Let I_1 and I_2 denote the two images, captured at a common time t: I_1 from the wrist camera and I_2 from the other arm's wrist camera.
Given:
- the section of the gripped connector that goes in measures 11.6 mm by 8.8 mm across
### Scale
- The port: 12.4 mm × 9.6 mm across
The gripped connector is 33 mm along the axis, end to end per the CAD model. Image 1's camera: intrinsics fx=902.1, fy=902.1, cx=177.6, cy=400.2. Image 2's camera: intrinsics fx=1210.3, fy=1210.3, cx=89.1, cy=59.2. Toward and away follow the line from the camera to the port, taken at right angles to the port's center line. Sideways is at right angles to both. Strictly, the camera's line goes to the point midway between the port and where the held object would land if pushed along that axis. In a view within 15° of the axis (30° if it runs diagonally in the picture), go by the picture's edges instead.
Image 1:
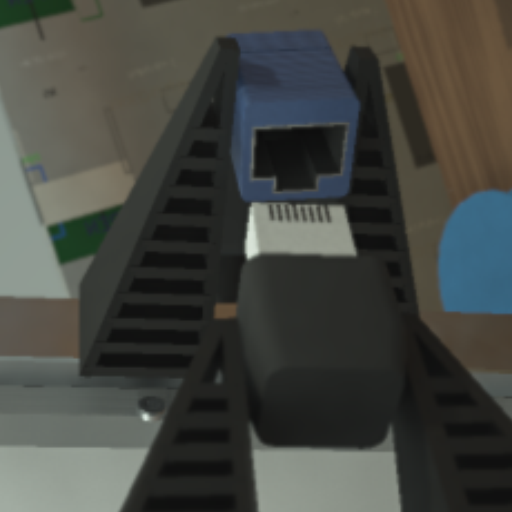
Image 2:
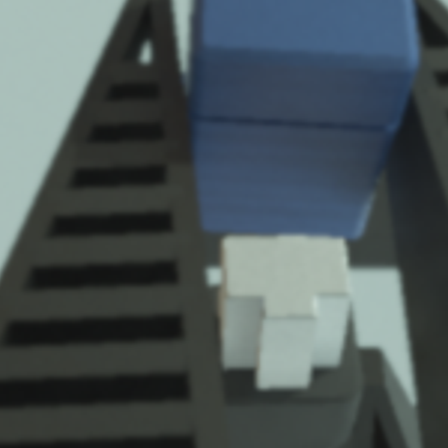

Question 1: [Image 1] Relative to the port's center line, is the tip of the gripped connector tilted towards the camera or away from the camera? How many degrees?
1 degree towards

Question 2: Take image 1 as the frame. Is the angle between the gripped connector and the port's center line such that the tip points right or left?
right

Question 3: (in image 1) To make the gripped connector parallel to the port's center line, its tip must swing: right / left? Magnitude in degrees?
4 degrees left

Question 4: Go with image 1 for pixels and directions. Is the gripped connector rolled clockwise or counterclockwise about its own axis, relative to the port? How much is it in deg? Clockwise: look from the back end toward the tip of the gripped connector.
4 degrees clockwise

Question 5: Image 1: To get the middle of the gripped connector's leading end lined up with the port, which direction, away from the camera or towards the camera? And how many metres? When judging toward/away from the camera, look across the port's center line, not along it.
0.001 m towards

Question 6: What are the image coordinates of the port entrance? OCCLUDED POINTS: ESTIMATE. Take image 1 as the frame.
(298, 151)

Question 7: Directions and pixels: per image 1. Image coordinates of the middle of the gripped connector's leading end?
(293, 225)

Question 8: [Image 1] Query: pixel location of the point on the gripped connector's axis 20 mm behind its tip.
(313, 328)

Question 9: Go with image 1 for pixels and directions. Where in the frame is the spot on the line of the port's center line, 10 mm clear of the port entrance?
(312, 189)

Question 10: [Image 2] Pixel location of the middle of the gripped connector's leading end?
(285, 265)

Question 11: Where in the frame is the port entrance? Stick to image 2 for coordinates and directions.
(268, 159)

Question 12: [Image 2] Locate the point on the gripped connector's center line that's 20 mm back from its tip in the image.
(275, 359)

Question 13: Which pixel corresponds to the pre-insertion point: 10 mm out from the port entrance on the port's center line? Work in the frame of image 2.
(257, 217)

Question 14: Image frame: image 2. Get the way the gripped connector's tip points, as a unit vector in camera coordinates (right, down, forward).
[-0.07, -0.64, -0.77]

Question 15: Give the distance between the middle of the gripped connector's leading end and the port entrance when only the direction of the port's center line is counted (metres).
0.014

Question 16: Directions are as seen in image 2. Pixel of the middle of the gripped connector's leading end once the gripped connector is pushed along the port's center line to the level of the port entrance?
(303, 188)

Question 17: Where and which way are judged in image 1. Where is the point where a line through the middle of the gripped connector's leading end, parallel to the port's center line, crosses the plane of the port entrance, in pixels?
(276, 170)

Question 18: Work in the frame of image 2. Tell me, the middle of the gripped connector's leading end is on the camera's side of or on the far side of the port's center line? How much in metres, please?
0.002 m to the camera's side

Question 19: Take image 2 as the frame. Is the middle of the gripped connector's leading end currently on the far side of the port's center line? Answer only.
no
